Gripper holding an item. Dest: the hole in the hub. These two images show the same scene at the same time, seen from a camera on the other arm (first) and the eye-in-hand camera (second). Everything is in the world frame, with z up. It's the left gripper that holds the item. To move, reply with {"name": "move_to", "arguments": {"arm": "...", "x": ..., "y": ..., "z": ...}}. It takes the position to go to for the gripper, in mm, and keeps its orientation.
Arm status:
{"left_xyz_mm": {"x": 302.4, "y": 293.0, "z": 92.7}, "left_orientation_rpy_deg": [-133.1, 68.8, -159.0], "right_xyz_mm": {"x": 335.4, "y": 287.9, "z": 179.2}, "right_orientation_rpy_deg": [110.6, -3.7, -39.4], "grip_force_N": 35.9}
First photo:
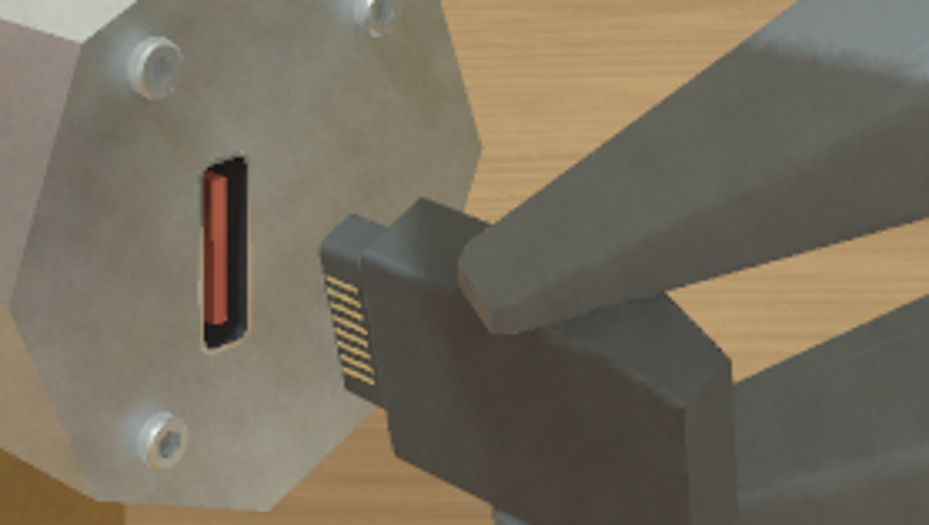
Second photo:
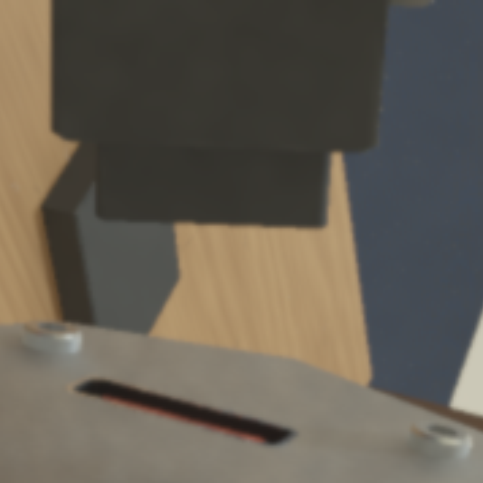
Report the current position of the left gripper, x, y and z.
{"x": 302.4, "y": 293.0, "z": 92.7}
